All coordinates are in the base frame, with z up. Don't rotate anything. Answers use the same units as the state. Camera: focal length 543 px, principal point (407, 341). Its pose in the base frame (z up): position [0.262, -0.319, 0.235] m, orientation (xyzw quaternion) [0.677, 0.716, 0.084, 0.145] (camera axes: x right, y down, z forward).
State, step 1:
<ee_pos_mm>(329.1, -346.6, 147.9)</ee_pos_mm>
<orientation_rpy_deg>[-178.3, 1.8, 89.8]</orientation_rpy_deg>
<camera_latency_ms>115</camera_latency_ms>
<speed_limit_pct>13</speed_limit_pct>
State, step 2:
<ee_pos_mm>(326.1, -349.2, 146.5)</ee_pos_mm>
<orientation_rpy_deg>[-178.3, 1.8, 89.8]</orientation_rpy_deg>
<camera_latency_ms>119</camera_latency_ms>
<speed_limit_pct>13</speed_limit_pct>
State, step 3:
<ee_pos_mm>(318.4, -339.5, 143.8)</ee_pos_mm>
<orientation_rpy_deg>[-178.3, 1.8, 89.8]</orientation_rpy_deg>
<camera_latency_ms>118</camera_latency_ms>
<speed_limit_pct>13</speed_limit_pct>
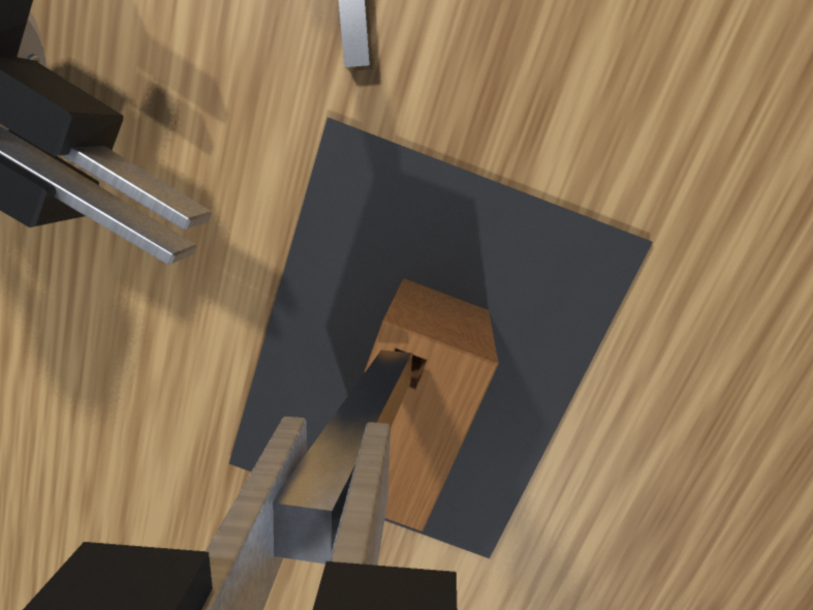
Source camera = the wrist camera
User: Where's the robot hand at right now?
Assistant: (318.4, -339.5, 143.8)

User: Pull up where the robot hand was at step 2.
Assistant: (326.1, -349.2, 146.5)

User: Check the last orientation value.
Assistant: [-178.3, 1.8, 89.8]
